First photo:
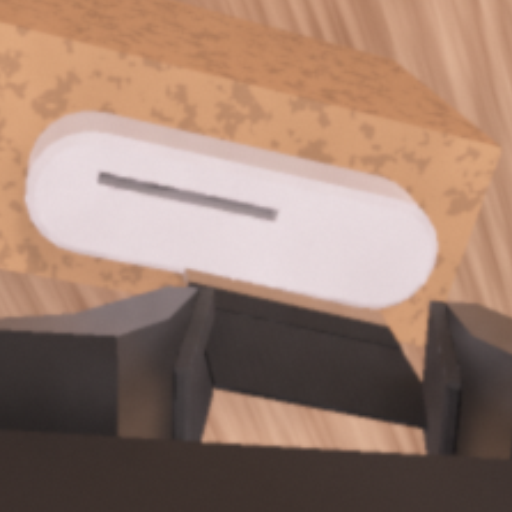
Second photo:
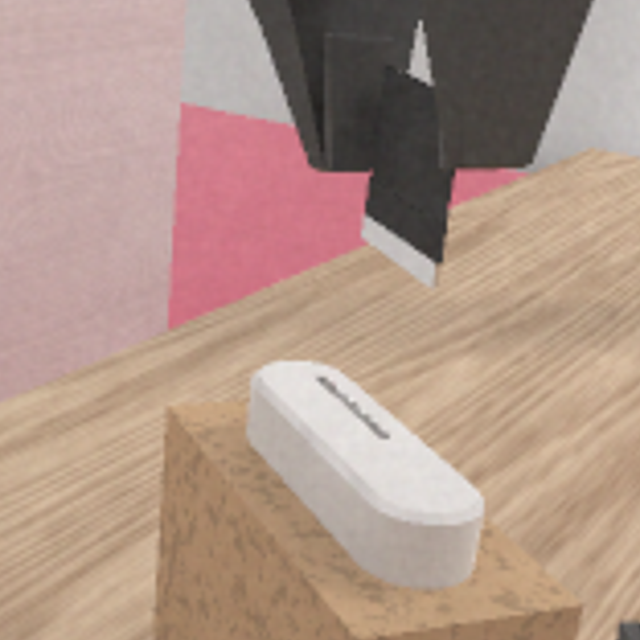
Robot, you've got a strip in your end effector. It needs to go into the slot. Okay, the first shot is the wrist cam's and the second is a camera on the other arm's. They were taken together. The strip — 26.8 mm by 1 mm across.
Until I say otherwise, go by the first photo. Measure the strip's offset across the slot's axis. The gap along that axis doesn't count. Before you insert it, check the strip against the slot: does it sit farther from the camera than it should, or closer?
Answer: Farther

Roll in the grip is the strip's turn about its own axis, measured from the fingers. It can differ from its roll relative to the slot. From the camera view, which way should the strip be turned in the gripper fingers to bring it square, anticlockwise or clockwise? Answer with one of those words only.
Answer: anticlockwise

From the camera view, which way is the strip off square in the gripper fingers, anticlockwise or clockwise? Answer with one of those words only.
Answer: clockwise

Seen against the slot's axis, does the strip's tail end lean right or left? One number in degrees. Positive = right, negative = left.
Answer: 1
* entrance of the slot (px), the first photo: x=190, y=198
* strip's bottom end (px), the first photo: x=284, y=294
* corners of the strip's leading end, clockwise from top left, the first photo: x=186, y=267, x=379, y=312, x=376, y=318, x=184, y=275
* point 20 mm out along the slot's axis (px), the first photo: x=205, y=250
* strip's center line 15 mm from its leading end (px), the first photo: x=310, y=350
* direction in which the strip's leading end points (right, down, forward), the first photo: [-0.21, -0.36, 0.91]
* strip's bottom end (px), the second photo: x=397, y=261
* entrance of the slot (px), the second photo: x=351, y=405
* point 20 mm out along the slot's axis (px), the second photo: x=365, y=297
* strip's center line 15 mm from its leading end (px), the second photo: x=411, y=168
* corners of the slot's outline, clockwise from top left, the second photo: x=314, y=376, x=324, y=375, x=392, y=437, x=382, y=437
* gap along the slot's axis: 29.2 mm
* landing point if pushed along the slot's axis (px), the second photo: x=374, y=427
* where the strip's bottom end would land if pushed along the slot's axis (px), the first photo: x=249, y=212

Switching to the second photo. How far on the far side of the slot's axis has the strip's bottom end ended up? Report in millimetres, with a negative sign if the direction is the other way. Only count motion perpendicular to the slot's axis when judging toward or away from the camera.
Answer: -8.4

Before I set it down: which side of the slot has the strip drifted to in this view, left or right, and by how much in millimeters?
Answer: Right, 4.4 millimeters

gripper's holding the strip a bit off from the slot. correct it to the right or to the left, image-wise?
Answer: to the left
